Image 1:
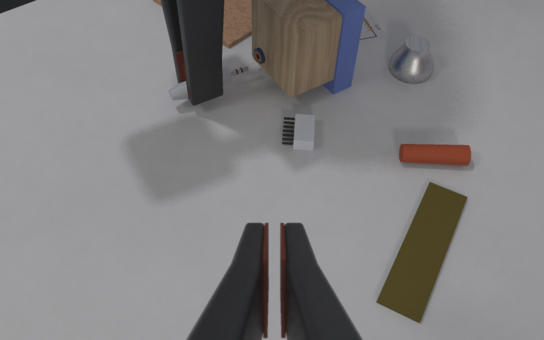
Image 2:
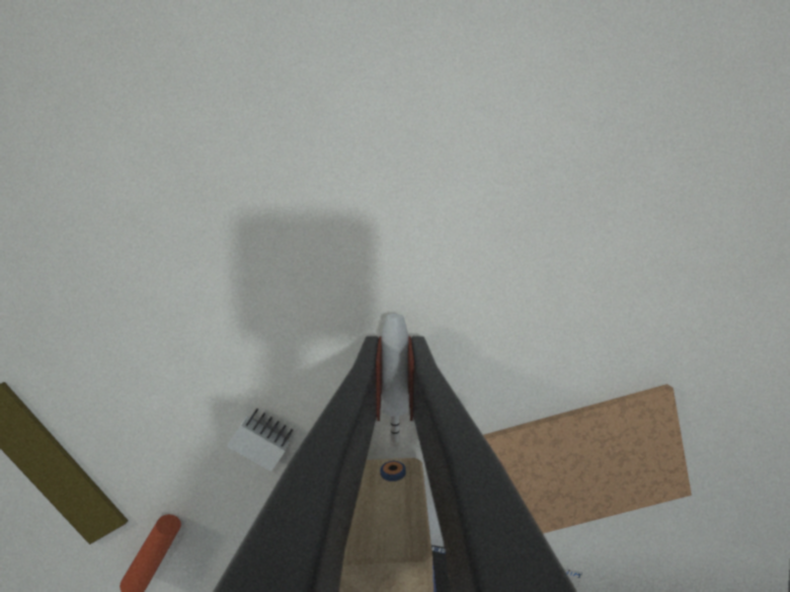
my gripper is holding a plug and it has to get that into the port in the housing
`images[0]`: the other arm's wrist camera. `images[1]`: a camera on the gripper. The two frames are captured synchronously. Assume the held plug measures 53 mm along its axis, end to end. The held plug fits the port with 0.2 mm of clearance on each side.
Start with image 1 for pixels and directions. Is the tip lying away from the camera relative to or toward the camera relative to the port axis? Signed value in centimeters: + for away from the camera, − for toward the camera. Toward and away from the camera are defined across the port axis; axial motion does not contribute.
0.58
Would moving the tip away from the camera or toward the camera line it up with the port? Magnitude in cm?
toward, 0.58 cm
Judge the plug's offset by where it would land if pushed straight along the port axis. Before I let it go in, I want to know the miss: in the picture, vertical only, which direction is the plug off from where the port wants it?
Down
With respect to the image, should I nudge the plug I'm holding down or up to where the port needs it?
up
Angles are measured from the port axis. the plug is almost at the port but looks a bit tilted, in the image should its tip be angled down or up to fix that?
its tip should be angled up.
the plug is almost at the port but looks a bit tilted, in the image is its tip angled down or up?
its tip is angled down.
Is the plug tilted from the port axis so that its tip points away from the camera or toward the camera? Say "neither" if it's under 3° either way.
neither
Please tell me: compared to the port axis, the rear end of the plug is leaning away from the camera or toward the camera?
away
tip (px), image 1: (247, 67)
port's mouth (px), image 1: (257, 56)
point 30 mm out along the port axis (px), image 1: (217, 72)
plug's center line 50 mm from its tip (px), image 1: (176, 93)
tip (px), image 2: (394, 441)
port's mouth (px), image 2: (392, 467)
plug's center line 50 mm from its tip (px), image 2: (394, 324)
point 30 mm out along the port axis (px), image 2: (388, 398)
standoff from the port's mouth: 0.73 cm
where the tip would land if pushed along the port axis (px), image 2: (395, 456)
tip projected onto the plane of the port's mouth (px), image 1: (256, 64)
